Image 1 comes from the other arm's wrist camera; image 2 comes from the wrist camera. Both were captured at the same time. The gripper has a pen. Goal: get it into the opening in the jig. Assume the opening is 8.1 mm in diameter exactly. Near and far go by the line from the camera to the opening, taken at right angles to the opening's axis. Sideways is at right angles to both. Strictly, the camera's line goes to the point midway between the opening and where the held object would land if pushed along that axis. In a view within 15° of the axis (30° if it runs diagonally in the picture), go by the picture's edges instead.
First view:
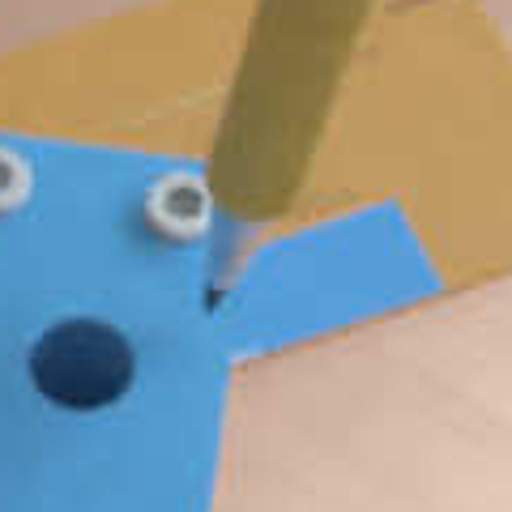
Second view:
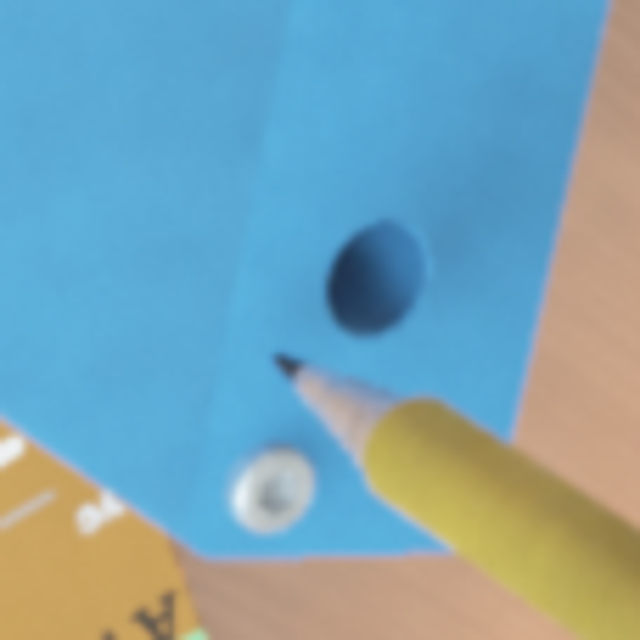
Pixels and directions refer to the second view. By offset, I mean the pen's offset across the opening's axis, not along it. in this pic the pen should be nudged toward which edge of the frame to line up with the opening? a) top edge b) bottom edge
a
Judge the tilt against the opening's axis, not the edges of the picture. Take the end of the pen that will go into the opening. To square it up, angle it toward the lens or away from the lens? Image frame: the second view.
Toward the lens
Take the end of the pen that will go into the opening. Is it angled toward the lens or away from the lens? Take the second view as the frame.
Away from the lens
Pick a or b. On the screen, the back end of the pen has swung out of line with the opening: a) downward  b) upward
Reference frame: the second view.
a
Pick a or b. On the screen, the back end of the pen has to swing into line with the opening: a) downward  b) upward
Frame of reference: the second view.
b
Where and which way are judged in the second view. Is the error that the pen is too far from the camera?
No
